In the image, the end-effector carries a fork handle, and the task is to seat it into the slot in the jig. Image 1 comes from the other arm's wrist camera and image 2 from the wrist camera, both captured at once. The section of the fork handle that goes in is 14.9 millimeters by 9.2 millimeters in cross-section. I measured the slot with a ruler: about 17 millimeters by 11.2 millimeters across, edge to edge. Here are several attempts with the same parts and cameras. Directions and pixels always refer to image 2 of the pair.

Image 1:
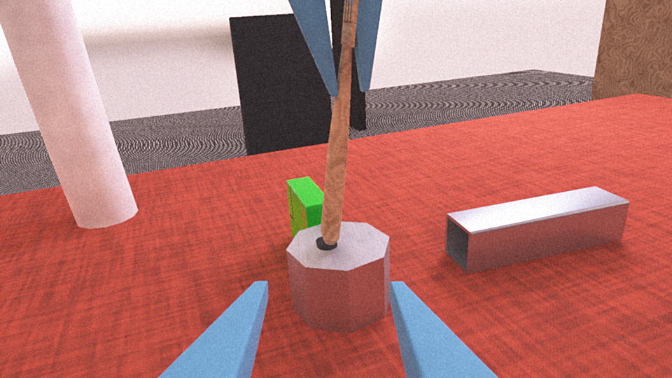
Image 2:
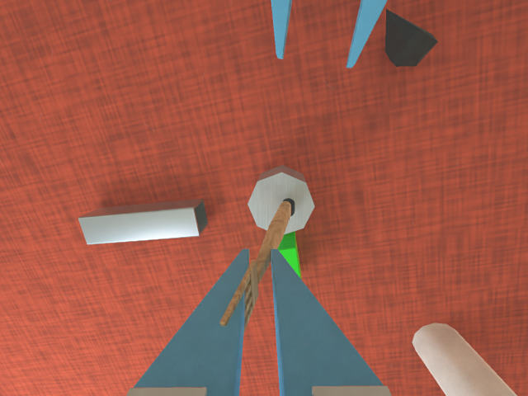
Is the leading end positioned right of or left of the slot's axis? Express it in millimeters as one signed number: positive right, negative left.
-1.7
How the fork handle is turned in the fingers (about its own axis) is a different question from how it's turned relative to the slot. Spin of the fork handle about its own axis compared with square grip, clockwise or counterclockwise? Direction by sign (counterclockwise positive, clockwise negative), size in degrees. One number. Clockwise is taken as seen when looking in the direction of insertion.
3
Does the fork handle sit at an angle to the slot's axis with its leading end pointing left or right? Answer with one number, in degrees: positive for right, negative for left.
8
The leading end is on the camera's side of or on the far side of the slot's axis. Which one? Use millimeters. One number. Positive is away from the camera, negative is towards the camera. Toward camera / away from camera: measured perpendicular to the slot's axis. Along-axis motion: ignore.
0.1
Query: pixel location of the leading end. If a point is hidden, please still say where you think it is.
[286, 208]

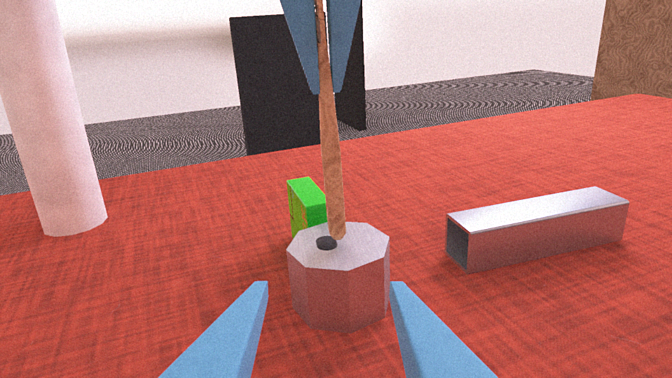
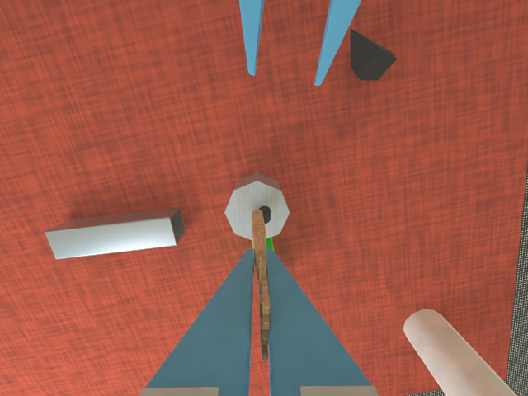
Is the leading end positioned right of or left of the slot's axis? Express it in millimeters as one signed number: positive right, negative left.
-6.3
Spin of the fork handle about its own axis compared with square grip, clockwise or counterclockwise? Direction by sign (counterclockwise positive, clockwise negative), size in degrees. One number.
-2
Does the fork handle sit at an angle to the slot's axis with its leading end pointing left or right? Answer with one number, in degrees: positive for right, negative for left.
-2
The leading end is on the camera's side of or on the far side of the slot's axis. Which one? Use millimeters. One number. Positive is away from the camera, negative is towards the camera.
0.0
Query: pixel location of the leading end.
[257, 216]
